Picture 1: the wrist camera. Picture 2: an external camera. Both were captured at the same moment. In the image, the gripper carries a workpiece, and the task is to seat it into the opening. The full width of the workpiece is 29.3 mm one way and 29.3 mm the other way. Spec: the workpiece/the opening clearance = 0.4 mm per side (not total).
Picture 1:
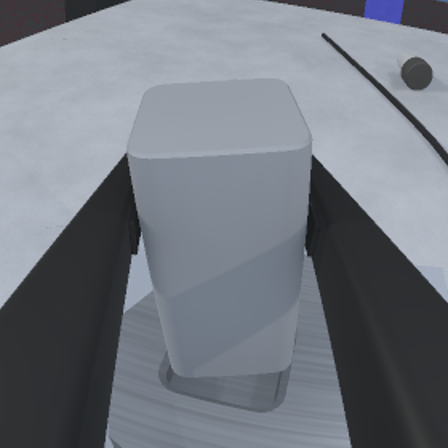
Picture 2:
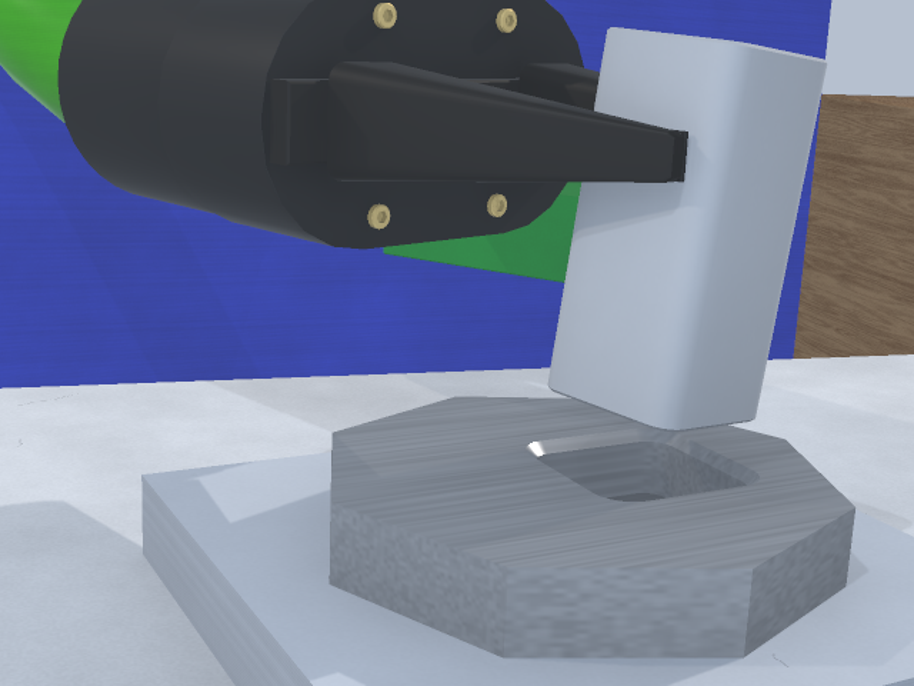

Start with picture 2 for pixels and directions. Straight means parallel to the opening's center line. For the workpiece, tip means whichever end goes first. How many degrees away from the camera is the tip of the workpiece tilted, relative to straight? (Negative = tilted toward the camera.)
-3°

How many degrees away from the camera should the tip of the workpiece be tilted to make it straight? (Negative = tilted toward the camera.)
3°

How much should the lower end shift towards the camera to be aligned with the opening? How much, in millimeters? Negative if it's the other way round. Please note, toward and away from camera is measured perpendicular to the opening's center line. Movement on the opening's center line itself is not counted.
1

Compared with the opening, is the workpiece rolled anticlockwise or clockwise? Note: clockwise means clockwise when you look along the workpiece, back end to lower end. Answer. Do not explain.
Anticlockwise

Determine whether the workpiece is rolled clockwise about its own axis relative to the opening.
No

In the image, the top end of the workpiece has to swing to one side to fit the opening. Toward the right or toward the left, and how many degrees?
Toward the left, 6°

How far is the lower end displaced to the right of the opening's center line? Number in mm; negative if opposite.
1

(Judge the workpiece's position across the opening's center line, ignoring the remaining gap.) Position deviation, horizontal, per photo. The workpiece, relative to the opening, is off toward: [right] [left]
Right

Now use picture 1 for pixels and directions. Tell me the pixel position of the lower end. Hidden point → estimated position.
(229, 330)

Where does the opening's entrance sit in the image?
(231, 352)

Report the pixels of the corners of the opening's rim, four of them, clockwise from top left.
(194, 301), (292, 321), (274, 409), (160, 381)

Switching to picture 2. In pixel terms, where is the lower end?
(651, 403)

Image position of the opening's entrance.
(640, 462)

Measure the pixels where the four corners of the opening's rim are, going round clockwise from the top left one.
(526, 446), (658, 429), (759, 478), (618, 500)

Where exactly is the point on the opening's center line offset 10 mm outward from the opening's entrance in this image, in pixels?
(644, 409)

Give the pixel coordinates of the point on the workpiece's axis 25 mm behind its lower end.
(676, 268)

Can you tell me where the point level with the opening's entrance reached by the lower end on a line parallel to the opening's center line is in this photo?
(646, 461)

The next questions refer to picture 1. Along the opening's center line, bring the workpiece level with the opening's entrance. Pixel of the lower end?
(226, 350)
